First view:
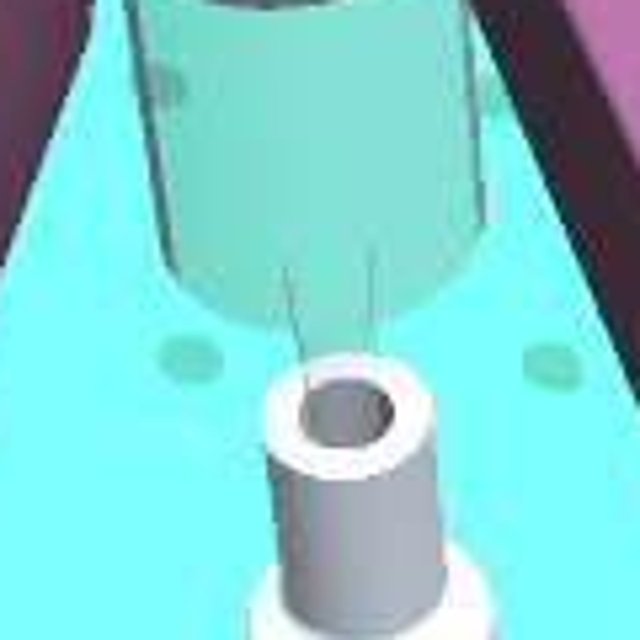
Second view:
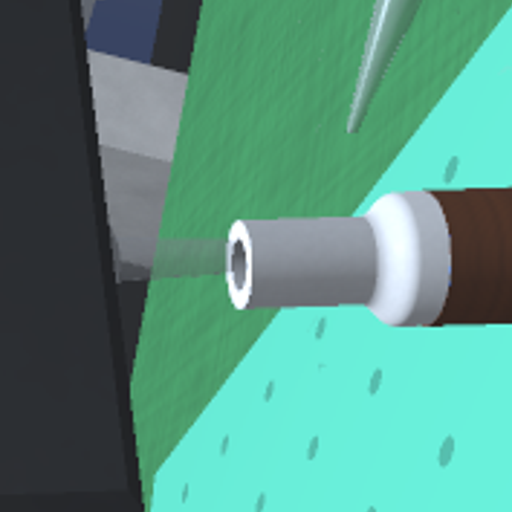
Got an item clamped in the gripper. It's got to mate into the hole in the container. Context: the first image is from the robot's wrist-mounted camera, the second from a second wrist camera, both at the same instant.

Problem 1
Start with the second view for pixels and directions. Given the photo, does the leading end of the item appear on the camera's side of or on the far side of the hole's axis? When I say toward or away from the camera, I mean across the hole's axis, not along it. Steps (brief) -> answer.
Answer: The second view: tip at [229, 255], hole at [239, 264]
The first view: tip at [345, 423], hole at [345, 414]
Let g be the gap along the axis, d the offset away from the second view's camera, and s the offset downward in the second view
s ≈ -1.0 mm
In the second view it looks 0.9 mm out along the axis: 0.96 g + 0.28 d = 0.9
In the first view it looks -0.1 mm across the axis (right is positive): 0.49 d - 0.87 s = -0.1
Solving: g = 1.5 mm, d = -2.0 mm
=> camera's side
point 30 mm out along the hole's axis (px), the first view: [298, 4]
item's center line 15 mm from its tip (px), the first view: [322, 225]
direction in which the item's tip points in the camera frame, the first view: [0.09, 0.81, 0.58]
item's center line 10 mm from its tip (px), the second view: [138, 258]
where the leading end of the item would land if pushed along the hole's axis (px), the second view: [244, 255]
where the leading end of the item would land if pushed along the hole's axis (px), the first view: [347, 443]
